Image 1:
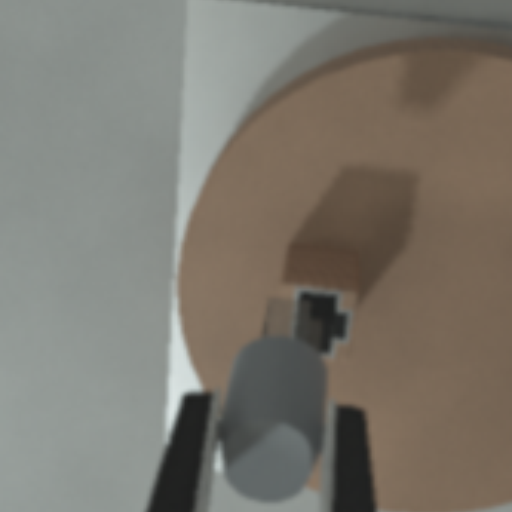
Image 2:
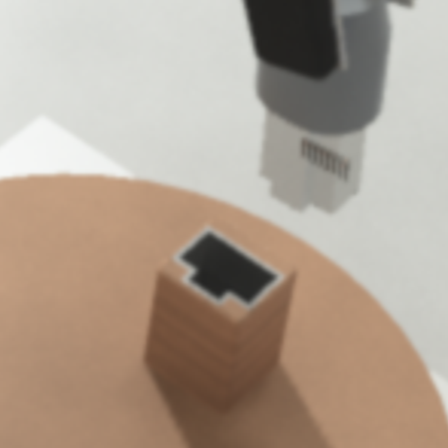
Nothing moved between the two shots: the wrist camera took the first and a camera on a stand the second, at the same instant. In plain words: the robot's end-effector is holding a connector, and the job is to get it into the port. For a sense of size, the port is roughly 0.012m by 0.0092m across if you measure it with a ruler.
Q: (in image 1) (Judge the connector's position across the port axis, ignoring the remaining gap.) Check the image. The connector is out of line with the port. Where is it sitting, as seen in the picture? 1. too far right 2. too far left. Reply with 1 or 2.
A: 2

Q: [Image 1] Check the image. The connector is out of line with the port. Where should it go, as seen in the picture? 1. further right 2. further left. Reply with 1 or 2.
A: 1

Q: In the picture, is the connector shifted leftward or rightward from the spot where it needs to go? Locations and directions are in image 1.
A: It's shifted leftward.

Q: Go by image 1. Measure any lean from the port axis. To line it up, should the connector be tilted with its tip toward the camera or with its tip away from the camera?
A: Tilt it 4° with its tip away from the camera.

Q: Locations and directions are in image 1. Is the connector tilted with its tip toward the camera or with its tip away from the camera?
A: It's tilted 4° with its tip toward the camera.

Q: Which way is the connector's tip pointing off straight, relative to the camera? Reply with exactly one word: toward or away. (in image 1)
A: toward

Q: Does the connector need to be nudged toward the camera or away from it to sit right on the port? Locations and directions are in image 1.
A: Away from it

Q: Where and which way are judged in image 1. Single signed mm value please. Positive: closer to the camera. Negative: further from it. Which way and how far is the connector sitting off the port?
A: 7.2
